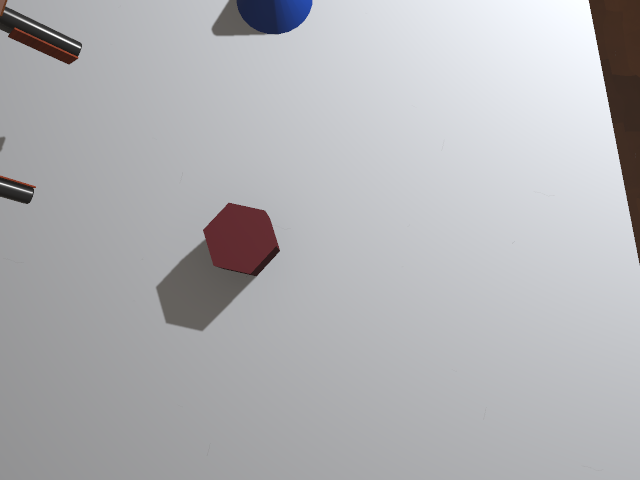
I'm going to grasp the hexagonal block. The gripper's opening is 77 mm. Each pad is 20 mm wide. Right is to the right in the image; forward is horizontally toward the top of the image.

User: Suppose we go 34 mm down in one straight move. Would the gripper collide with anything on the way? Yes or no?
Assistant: No
